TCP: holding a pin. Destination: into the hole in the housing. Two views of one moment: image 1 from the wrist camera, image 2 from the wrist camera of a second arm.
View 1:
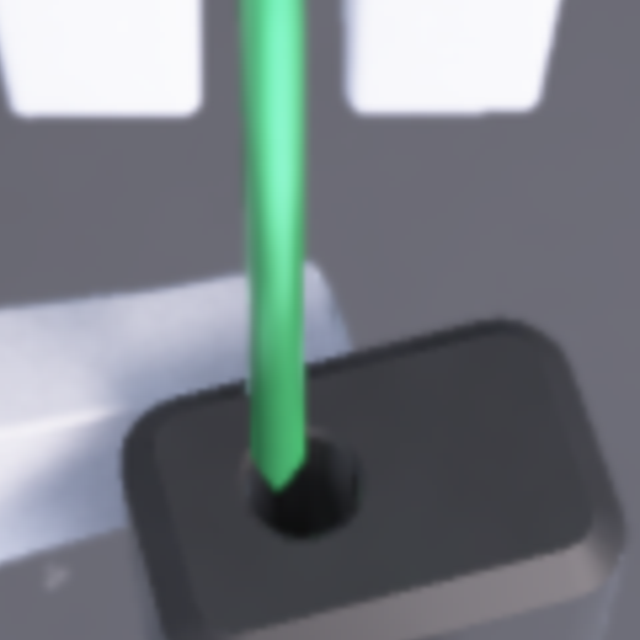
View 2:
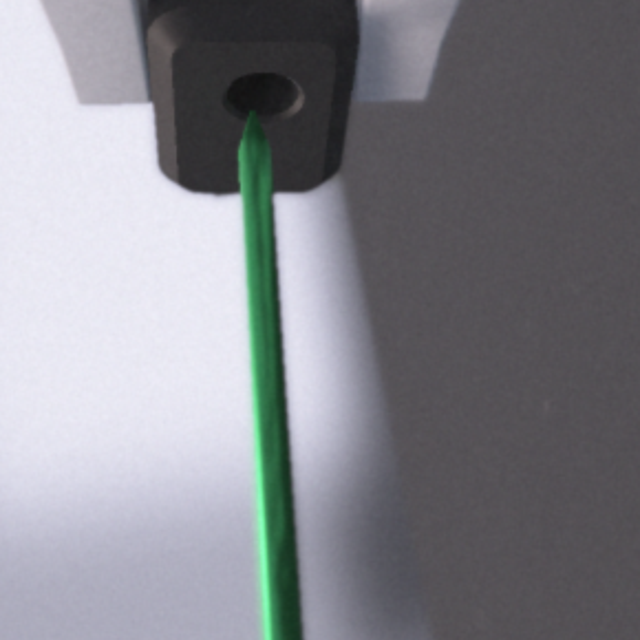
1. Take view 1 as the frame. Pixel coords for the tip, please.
[277, 485]
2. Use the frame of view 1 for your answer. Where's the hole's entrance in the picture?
[301, 482]
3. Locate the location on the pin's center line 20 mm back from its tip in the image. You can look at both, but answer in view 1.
[274, 261]
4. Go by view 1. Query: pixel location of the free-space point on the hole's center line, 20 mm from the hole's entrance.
[301, 278]
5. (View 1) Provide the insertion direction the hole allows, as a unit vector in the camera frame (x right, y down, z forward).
[0.01, 0.44, 0.90]
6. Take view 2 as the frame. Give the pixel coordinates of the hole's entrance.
[263, 98]
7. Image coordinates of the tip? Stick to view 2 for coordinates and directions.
[252, 111]
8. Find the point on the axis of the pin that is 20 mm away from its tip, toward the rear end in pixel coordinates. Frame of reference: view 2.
[268, 370]
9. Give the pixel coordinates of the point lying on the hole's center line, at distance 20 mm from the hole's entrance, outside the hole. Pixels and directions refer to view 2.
[269, 346]
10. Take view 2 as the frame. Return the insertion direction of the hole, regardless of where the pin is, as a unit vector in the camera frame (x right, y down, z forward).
[-0.02, -0.85, 0.52]
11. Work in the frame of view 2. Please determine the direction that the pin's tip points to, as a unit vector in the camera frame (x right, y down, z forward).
[-0.05, -0.86, 0.51]
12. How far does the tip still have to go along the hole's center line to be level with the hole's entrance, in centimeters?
0.23 cm
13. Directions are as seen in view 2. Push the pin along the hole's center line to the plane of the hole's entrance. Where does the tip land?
[252, 86]
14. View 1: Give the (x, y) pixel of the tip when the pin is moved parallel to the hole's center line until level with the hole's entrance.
[277, 505]
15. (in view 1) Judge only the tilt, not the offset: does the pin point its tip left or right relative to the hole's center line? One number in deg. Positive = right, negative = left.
-0.2
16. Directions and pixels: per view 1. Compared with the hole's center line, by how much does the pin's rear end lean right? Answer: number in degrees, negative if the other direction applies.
0.2
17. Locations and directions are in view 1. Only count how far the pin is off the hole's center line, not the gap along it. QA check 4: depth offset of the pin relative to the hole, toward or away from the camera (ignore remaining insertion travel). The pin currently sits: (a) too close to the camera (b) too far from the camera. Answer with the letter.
a
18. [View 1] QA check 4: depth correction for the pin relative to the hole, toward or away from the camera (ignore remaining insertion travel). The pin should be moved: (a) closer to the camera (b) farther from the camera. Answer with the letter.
b
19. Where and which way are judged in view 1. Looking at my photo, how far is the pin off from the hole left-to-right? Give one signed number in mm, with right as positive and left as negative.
-1.1 mm
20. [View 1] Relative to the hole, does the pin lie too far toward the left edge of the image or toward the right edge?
It lies too far toward the left edge.
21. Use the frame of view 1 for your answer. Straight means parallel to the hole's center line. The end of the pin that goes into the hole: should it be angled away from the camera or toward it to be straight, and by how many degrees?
Away from the camera, 2.0°
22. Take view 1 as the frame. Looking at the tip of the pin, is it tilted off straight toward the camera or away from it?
Toward
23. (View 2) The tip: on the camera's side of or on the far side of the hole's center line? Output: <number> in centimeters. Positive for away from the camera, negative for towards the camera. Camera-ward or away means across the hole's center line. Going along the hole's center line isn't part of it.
-0.14
